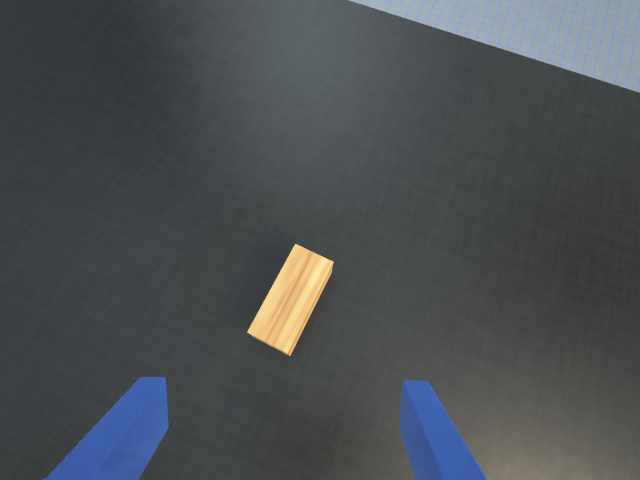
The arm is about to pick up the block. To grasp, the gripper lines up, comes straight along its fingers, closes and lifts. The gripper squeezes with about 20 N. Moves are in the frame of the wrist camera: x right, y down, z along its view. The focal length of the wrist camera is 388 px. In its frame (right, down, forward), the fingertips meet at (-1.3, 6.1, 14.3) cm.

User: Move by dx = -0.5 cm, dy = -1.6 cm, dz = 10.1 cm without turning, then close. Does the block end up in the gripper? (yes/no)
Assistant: no

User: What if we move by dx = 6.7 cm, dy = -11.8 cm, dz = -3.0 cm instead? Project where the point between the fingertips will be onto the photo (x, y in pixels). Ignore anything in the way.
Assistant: (507, 42)

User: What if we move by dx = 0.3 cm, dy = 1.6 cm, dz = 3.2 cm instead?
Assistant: (296, 409)
